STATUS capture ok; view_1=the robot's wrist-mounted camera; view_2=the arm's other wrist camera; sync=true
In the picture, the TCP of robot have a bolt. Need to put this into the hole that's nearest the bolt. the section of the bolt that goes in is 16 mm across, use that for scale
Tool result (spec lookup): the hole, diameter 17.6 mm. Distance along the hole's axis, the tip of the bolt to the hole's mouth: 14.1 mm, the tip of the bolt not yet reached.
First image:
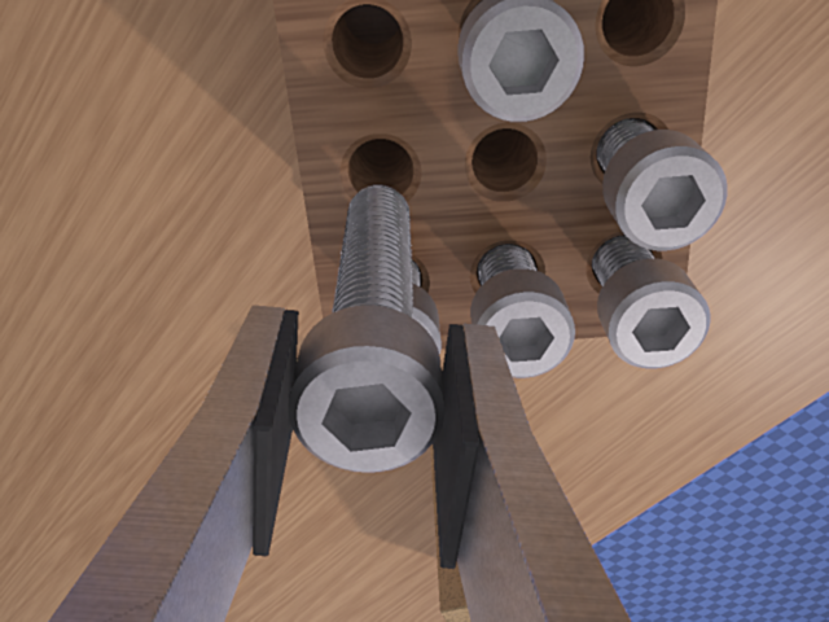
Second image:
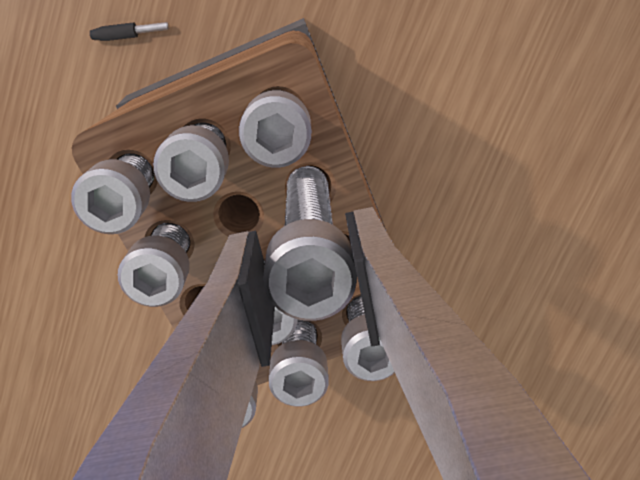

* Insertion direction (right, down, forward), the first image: [-0.01, -0.49, 0.87]
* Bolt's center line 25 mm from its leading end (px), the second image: (308, 206)
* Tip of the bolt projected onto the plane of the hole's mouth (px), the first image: (379, 193)
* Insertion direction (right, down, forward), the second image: [-0.02, -0.39, 0.92]
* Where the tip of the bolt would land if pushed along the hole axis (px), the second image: (307, 174)
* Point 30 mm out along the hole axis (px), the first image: (378, 217)
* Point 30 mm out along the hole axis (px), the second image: (311, 212)
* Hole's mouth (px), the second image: (310, 187)
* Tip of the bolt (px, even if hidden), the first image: (378, 213)
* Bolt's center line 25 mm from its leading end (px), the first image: (376, 256)

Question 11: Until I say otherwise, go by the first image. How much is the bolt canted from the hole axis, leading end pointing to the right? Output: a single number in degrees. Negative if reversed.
0
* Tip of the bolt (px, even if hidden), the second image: (307, 185)

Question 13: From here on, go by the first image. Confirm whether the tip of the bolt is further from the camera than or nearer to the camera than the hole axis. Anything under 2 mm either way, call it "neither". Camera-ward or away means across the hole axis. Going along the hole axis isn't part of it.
Further

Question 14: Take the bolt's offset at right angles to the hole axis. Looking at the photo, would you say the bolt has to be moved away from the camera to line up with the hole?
No
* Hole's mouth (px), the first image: (380, 173)

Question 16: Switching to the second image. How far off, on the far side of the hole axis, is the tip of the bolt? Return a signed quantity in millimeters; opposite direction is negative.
-5.5

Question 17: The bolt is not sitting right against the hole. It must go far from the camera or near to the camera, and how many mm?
Far from the camera, by 5.5 mm.
